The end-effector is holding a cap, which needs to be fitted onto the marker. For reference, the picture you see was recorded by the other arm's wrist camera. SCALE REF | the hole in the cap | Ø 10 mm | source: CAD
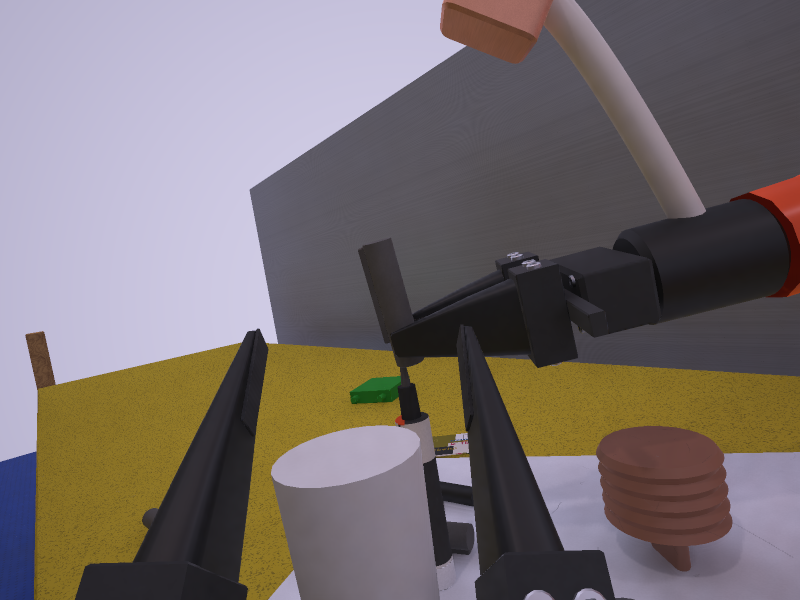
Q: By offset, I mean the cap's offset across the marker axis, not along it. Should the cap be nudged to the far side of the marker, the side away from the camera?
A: Yes

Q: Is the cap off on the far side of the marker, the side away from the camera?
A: No

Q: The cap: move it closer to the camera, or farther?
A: Farther

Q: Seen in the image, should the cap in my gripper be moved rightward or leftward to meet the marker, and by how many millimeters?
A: Leftward, 4 mm

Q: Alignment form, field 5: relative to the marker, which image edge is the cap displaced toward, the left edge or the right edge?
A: Right edge

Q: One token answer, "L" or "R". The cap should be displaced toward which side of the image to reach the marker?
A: L

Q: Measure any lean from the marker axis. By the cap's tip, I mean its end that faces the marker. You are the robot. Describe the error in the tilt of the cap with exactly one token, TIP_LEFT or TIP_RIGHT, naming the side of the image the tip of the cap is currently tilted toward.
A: TIP_RIGHT

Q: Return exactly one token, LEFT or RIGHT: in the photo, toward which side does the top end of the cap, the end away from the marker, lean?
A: LEFT

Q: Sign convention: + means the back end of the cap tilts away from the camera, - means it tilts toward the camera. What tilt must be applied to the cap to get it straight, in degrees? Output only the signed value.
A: +6.9
